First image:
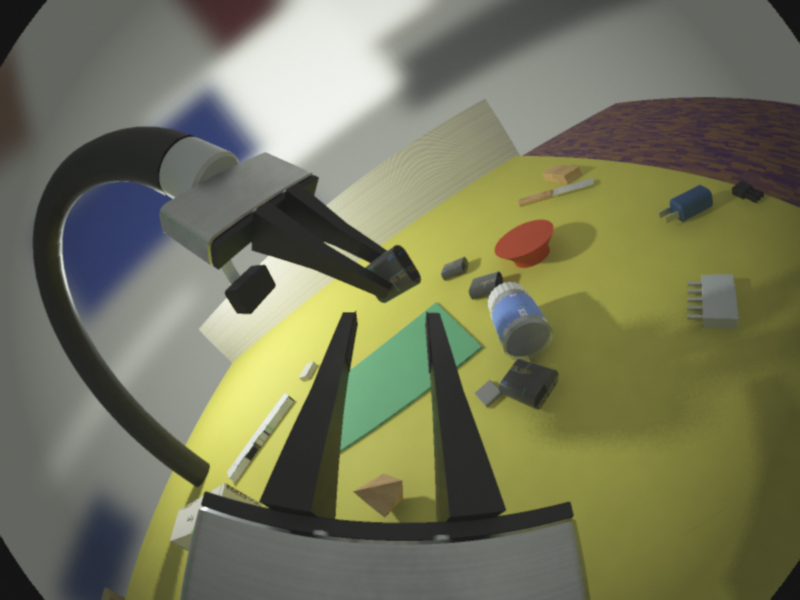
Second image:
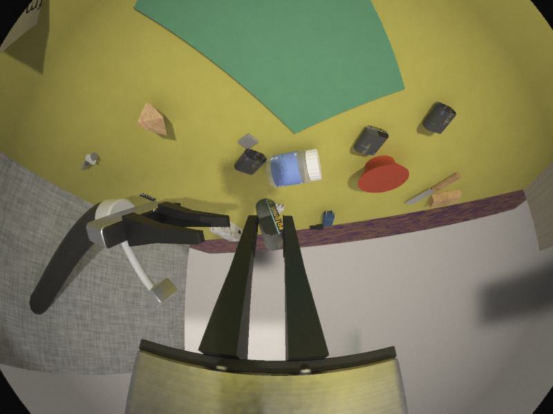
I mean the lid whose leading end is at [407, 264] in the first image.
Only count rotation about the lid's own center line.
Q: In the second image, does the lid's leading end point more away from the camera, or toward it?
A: Away

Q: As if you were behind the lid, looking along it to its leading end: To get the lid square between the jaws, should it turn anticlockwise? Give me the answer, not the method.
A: No
